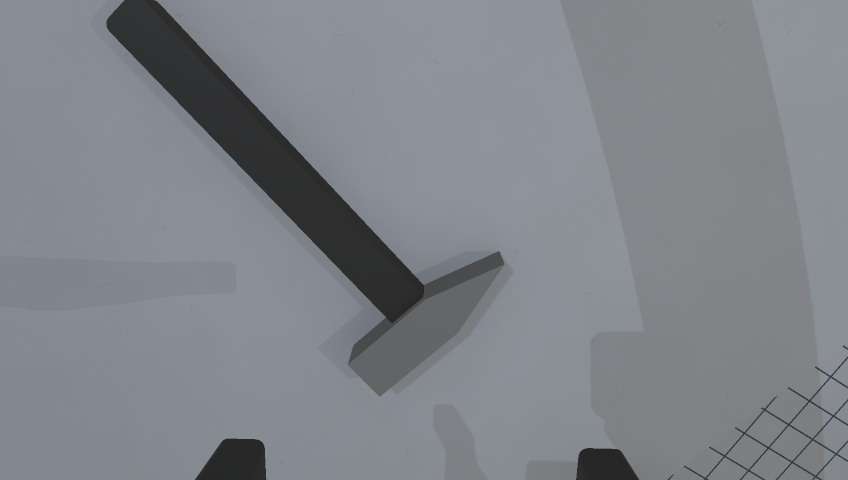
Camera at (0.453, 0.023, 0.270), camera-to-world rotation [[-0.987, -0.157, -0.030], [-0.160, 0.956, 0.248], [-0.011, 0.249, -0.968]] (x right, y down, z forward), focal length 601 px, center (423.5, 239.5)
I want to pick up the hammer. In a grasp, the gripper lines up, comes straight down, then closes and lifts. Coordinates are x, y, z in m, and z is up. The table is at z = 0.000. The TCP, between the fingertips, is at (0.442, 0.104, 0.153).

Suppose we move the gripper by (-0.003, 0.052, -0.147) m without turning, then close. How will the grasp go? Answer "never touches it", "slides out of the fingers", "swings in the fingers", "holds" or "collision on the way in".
slides out of the fingers

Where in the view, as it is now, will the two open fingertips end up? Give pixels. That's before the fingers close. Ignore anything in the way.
(343, 373) and (487, 377)

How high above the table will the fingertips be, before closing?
0.007 m

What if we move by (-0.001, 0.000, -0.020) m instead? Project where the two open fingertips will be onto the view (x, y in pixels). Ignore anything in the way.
(290, 418) and (562, 425)
